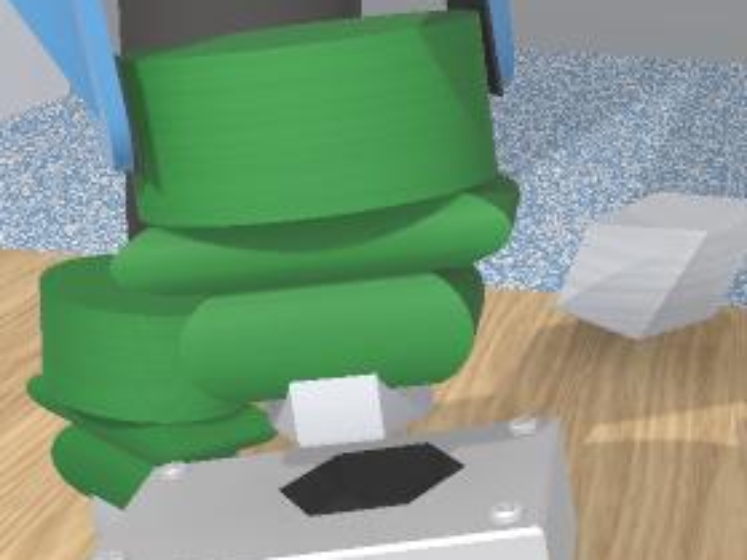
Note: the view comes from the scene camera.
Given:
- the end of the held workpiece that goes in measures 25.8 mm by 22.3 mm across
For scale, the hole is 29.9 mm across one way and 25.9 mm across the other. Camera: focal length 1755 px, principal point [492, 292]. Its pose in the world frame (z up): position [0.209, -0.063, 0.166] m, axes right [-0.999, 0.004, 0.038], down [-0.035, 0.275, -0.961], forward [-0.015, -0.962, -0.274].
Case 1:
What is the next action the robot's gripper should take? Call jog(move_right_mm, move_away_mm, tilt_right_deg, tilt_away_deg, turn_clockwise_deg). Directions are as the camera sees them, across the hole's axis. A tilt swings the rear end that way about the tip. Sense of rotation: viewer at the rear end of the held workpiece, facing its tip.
jog(1.2, 0.1, -3, -1, 2)

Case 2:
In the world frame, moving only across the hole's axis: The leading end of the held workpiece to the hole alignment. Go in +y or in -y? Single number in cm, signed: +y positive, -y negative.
-0.02

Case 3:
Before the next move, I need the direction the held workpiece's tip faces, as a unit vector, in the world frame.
[-0.16, 0.05, -0.99]

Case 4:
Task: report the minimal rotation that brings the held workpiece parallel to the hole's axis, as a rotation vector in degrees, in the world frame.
[-2, 2, 0]

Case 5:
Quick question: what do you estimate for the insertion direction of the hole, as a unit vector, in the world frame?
[-0.20, 0.02, -0.98]

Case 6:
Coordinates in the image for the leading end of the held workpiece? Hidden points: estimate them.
[352, 421]

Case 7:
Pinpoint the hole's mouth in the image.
[371, 478]

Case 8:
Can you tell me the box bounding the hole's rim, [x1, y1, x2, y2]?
[281, 443, 461, 515]

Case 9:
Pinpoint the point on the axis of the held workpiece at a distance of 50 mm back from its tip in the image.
[305, 97]

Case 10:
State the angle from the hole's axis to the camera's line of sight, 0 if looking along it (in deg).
70.0°

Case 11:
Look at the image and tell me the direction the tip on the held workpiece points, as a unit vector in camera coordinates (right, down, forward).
[0.12, 0.97, 0.23]

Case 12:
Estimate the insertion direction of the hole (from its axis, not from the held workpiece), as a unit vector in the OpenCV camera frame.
[0.16, 0.95, 0.25]

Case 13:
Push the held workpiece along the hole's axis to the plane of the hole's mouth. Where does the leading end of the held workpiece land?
[363, 479]

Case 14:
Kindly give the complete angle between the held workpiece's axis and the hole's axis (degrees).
3.1°
